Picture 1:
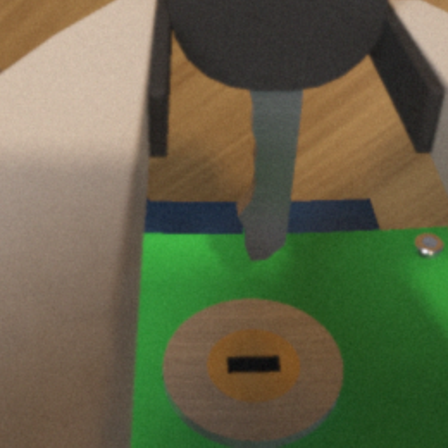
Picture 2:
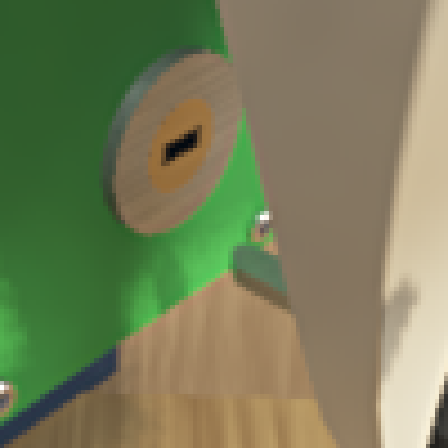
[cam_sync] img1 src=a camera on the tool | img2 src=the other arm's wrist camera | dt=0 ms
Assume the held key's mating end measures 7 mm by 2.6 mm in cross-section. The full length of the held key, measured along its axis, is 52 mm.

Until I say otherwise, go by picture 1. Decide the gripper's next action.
Shift the held key 1.3 mm right and 11.9 mm closer to the camera. Then push it straight in.
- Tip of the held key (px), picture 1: [257, 254]
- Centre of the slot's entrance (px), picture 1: [253, 364]
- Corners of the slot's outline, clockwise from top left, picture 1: [226, 356], [279, 355], [281, 372], [227, 373]
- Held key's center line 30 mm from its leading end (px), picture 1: [273, 69]
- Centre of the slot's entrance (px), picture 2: [181, 145]
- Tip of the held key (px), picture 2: [235, 254]
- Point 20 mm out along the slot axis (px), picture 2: [304, 205]
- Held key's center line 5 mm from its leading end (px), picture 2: [265, 270]
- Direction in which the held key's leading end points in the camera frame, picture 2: [-0.73, -0.44, 0.53]
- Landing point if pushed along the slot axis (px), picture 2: [175, 223]
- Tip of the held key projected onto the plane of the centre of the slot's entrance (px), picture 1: [252, 302]
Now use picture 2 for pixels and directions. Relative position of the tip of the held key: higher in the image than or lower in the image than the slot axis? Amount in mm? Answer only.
Lower, 9.5 mm
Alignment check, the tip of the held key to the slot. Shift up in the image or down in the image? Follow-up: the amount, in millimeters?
Up, 9.5 mm
